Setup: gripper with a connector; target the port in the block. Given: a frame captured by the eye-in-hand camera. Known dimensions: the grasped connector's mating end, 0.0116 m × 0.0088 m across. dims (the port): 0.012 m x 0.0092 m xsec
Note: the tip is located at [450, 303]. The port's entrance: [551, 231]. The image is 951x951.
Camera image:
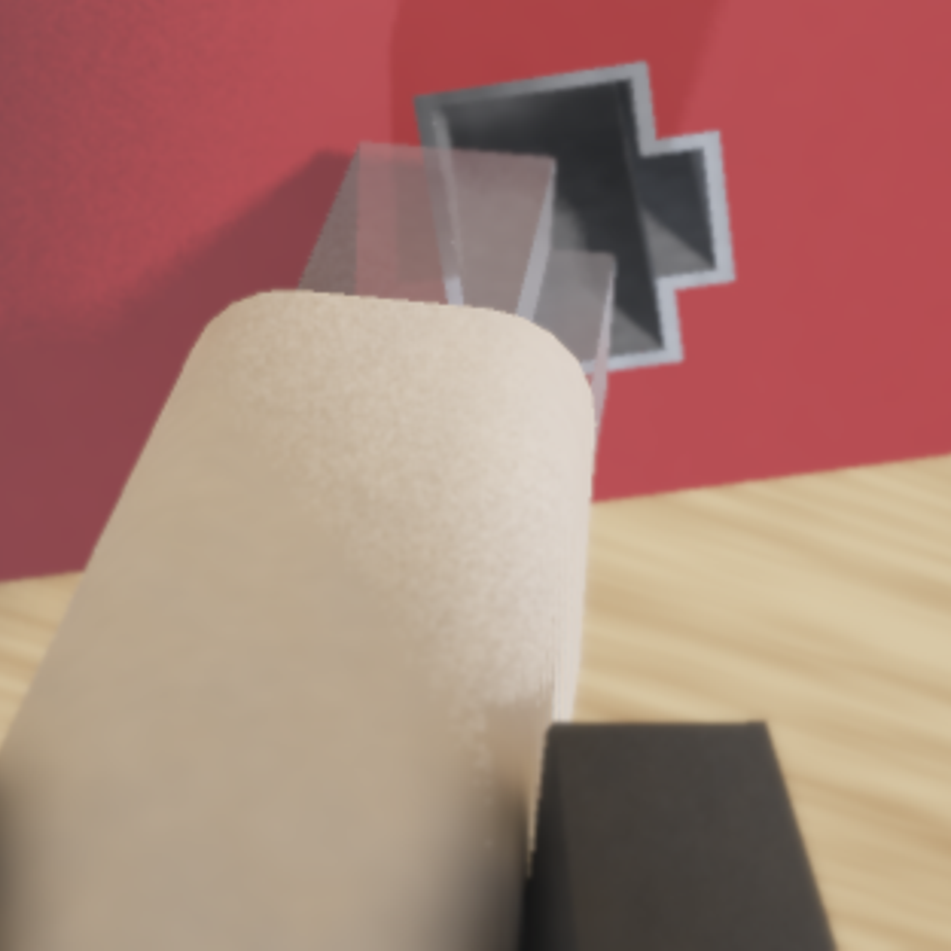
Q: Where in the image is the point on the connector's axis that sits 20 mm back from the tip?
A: [360, 601]

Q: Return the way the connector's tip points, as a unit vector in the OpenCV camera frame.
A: [0.19, -0.34, 0.92]

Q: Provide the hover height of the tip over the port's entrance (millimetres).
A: 4.6 mm

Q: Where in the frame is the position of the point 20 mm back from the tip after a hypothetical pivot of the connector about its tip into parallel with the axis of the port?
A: [494, 724]

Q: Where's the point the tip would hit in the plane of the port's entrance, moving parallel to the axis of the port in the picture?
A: [442, 226]

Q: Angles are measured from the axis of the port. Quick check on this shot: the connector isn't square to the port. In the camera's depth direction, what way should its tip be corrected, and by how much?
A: Toward the camera, 13°

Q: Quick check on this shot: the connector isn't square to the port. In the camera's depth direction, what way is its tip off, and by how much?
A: Away from the camera, 13°

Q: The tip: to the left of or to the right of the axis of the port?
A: Left

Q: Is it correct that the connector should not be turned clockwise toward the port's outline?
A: Yes

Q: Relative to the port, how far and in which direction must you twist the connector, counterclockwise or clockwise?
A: Twist it 10° counterclockwise.

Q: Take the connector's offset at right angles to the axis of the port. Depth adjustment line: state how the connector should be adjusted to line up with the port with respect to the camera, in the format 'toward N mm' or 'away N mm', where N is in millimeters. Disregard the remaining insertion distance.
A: away 0.8 mm

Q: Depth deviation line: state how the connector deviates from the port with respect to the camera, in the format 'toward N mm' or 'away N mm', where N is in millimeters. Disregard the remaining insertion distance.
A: toward 0.8 mm

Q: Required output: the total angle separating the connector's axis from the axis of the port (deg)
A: 16°
